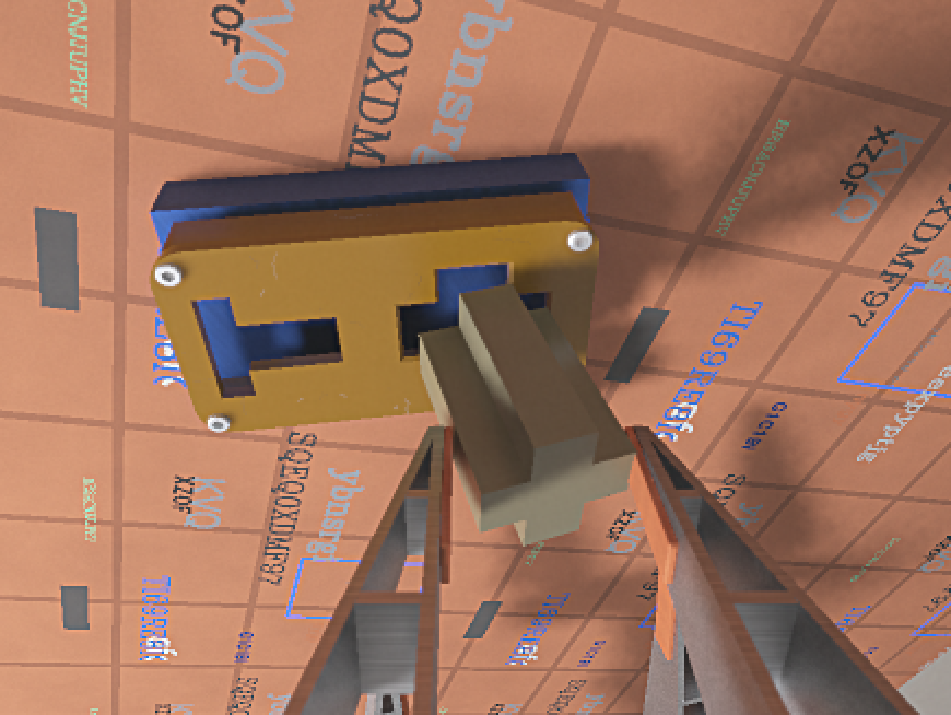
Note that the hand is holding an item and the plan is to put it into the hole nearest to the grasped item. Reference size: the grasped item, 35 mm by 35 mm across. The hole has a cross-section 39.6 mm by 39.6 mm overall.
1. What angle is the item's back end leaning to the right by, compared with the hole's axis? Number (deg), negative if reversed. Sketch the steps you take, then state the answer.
Leading end at (483, 339)
30 mm back along its center line: (525, 425)
If it were straight, that would be at (502, 425)
The difference has a component of 22.9 px to the right
At about 4.33 px/mm, that's 22.9 / 4.33 = 5.3 mm
Its back end leans asin(5.3 / 30) = 10° that way, so its leading end points to the left
=> 10

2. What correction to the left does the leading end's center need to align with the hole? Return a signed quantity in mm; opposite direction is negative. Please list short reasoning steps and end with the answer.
Leading end at (483, 339), hole at (474, 327)
Gap along the axis ≈ 5.2 mm
Pushed straight in, it lands at (481, 326)
Its miss has a component of 6.2 px to the right
Scale that way ≈ 3.69 px/mm
Offset = 6.2 / 3.69 = 1.7 mm
=> 1.7

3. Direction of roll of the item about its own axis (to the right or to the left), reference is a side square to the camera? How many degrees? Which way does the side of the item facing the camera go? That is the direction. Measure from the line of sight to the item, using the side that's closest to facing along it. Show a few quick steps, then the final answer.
Across its leading end, its midline runs from (419, 353) to (544, 326)
Square to the camera, that would run from (424, 368) to (542, 310)
So it's rolled about 20° to the right
=> 20° right

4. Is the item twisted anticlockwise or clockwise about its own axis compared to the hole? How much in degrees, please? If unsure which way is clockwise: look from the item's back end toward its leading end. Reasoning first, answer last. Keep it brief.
Across its leading end, its midline runs from (419, 353) to (544, 326)
Matched to the hole, that would run from (419, 354) to (544, 325)
So it's rolled about 1° clockwise
=> 1° clockwise

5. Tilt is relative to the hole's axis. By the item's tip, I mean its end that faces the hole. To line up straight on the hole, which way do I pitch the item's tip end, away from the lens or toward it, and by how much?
Away from the lens, 4°

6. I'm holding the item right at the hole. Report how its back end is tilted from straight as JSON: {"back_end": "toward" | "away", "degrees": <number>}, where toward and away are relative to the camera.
{"back_end": "away", "degrees": 4}
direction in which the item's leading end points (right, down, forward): [-0.30, -0.59, 0.75]
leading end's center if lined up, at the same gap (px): (477, 340)
